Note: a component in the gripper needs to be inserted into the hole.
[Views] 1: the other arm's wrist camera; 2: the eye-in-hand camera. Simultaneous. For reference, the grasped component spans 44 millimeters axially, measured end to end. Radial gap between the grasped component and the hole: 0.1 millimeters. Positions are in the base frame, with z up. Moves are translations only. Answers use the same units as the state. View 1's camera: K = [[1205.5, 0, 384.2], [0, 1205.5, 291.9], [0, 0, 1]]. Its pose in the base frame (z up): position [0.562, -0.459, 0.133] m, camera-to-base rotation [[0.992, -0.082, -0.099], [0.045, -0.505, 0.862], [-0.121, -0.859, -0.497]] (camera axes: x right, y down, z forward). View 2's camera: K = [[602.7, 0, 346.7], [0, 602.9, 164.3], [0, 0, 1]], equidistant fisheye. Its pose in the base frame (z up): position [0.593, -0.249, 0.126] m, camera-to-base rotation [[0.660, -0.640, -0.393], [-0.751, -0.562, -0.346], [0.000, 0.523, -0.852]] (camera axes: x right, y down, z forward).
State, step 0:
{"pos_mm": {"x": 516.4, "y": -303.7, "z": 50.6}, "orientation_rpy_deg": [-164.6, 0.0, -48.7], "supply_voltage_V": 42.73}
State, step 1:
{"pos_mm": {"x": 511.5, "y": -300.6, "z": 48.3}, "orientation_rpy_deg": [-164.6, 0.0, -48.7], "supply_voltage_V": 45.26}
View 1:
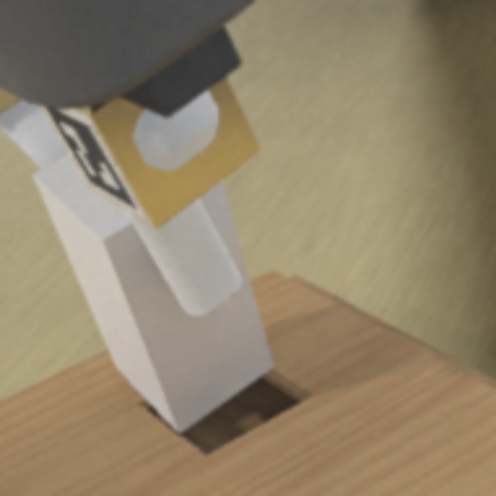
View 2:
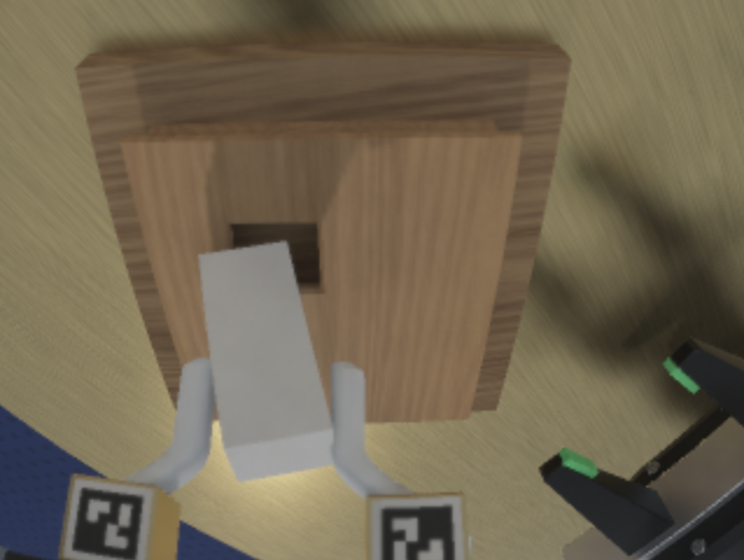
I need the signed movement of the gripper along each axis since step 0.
{"x": -4.9, "y": 3.1, "z": -2.3}
